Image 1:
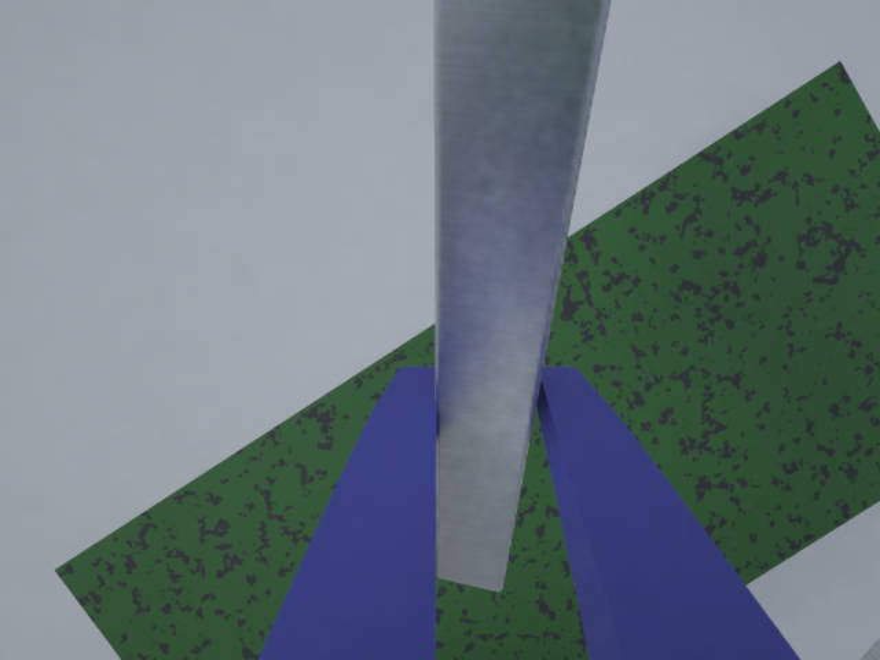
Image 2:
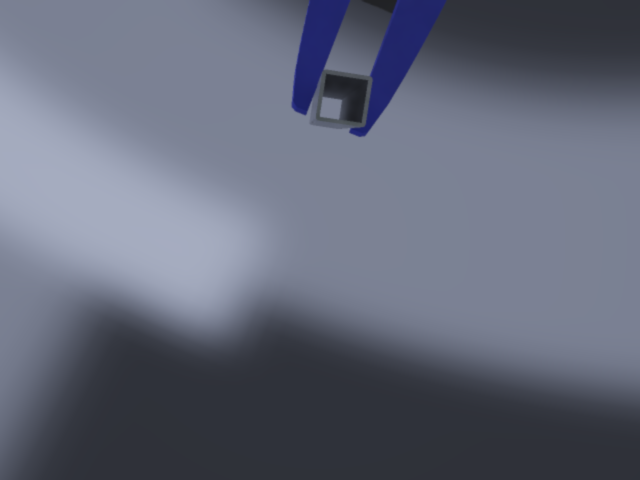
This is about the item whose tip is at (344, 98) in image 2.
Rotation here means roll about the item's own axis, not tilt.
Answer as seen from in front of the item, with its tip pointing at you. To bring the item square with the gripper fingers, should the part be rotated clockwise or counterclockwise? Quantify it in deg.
clockwise, 13°

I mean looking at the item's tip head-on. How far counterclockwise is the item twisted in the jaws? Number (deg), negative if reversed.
13
